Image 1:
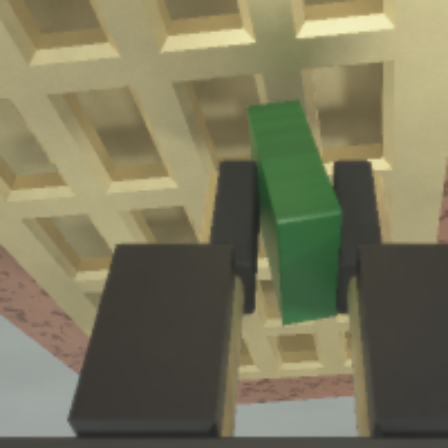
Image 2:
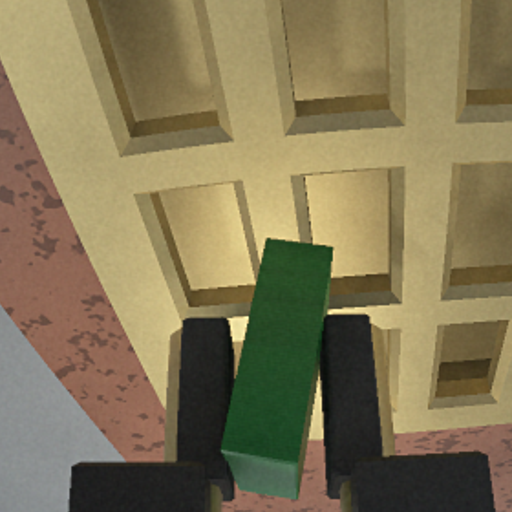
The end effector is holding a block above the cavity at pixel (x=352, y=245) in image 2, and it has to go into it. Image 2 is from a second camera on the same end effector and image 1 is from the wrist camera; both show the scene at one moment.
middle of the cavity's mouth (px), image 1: (233, 134)
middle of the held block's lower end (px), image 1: (275, 154)
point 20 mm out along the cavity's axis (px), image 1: (228, 208)
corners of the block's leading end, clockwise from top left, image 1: (246, 105), (298, 98), (300, 197), (255, 204)
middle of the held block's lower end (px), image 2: (300, 282)
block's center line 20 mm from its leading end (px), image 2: (280, 390)
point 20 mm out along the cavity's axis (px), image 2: (361, 334)
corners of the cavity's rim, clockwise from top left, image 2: (303, 183), (392, 176), (392, 298), (318, 304)
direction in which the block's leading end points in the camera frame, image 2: [0.16, -0.90, 0.40]
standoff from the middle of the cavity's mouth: 0.0074 m
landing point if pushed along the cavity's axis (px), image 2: (299, 252)
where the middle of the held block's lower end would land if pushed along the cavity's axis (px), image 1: (275, 129)

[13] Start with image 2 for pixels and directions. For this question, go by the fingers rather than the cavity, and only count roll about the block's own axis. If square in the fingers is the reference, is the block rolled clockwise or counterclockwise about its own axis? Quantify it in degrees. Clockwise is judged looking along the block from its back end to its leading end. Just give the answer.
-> counterclockwise, 1°

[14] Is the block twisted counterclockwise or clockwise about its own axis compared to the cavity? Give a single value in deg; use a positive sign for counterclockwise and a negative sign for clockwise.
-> -7

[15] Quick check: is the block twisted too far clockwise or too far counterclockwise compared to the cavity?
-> clockwise

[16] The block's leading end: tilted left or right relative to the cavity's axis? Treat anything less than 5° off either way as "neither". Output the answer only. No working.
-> right

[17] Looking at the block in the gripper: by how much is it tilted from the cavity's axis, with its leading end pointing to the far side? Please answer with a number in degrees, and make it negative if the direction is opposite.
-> -12

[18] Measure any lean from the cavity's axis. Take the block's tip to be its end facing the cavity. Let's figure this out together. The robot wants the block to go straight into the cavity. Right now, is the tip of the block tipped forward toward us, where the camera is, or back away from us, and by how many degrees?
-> Forward toward us, 12 degrees.

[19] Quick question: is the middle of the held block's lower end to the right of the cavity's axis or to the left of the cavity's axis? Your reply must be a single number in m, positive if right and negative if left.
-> -0.0097

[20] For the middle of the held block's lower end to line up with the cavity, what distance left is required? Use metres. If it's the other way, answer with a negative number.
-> -0.0097

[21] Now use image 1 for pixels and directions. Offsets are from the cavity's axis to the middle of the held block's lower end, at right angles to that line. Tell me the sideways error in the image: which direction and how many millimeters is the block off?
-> Right, 9.4 mm

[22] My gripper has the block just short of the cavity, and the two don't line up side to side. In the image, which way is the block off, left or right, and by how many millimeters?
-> Right, 9.4 mm
